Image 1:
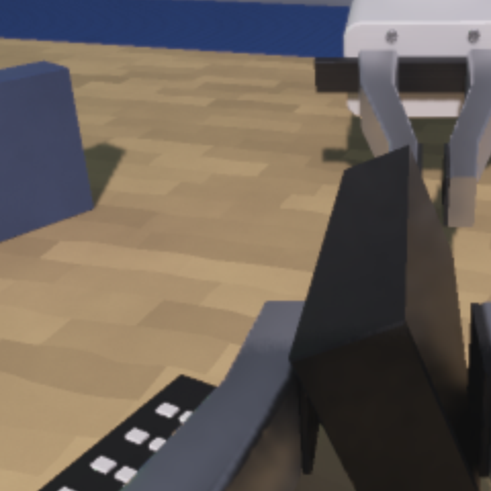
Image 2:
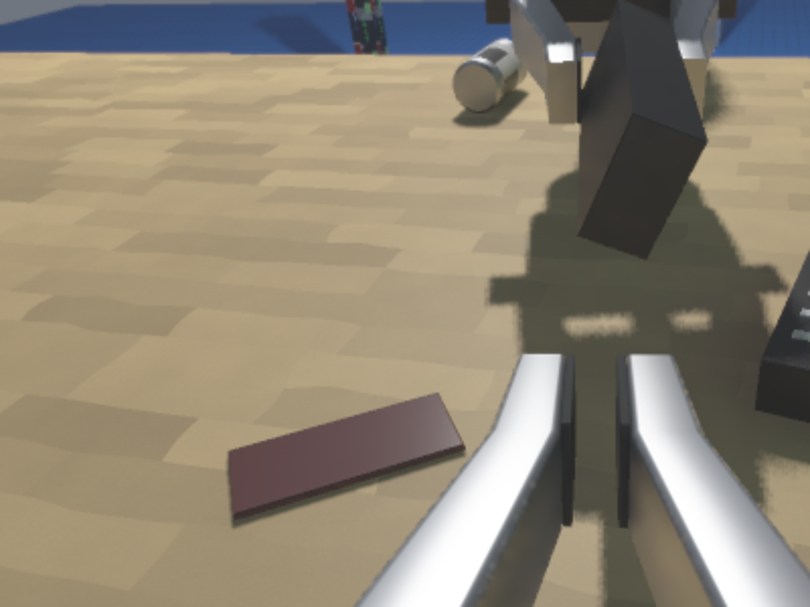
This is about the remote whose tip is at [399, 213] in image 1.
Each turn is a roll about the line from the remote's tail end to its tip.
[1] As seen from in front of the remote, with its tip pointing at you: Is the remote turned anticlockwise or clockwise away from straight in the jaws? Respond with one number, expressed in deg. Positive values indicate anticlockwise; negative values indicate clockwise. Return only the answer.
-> -21.7
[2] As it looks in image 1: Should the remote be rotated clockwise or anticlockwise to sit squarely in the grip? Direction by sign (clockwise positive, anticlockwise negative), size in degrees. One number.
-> 21.7
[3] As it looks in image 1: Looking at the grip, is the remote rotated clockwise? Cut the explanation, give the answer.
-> No
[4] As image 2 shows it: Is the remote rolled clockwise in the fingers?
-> Yes
